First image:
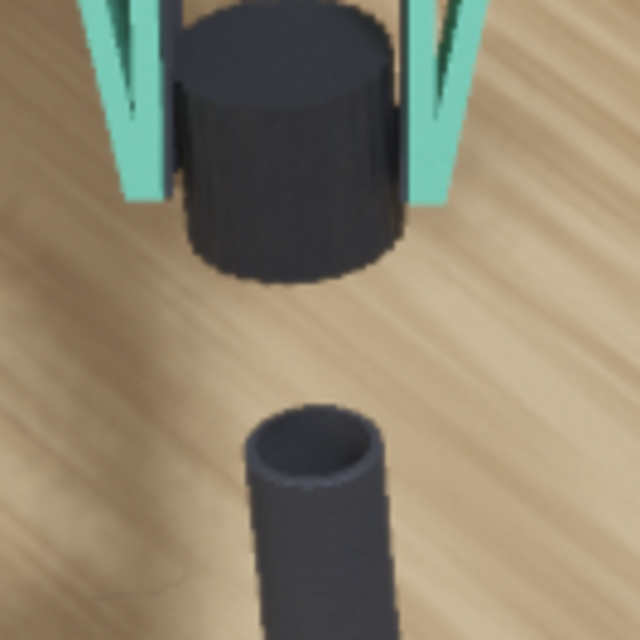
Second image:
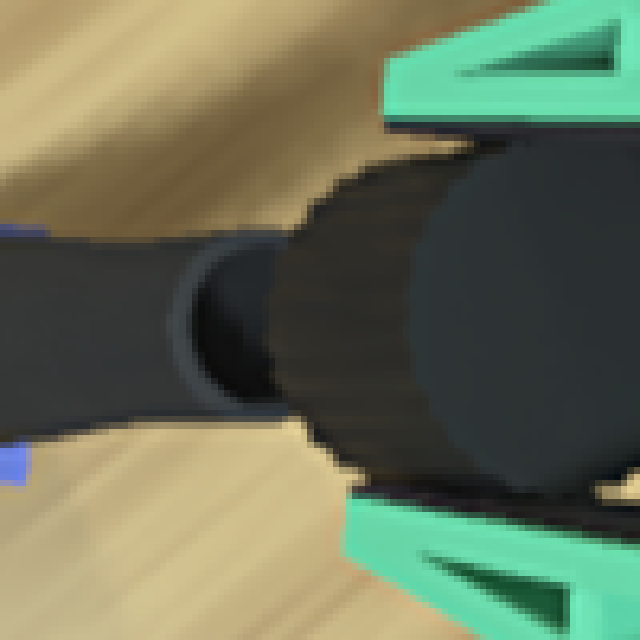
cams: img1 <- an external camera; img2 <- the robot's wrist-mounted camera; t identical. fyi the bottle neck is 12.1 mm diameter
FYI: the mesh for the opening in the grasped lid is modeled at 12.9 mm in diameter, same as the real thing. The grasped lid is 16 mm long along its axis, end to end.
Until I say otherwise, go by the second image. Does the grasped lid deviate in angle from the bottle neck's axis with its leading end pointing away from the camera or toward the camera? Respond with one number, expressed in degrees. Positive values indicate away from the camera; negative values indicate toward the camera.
-0.8
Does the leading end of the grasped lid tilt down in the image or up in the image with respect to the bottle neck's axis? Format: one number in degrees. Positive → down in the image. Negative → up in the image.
0.0
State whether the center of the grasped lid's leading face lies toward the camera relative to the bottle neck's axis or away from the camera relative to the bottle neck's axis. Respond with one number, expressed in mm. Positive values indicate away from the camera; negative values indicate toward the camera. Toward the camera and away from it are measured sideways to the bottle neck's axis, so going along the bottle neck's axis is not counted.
-0.6
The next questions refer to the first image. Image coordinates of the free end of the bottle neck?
[313, 443]
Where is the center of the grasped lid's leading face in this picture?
[297, 226]
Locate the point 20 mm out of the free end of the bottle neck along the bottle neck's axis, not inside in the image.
[294, 244]
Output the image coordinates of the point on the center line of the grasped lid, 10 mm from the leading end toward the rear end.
[286, 119]
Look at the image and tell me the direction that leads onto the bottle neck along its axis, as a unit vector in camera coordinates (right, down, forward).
[0.03, 0.75, 0.66]
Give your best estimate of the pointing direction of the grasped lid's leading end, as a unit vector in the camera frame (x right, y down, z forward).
[0.03, 0.76, 0.65]
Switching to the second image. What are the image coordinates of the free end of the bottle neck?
[264, 325]
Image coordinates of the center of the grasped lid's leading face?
[418, 323]
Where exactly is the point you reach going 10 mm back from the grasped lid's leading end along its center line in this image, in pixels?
[506, 318]
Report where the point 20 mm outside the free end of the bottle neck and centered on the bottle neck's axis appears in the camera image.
[410, 317]
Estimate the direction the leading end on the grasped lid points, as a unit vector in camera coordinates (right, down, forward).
[-0.43, 0.10, 0.90]
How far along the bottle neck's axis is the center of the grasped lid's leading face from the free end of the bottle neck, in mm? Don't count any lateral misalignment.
22.2 mm
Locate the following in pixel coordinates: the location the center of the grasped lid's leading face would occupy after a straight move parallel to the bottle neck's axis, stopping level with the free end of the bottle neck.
[255, 331]
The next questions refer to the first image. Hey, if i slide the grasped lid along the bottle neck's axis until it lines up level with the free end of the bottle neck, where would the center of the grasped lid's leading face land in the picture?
[317, 447]
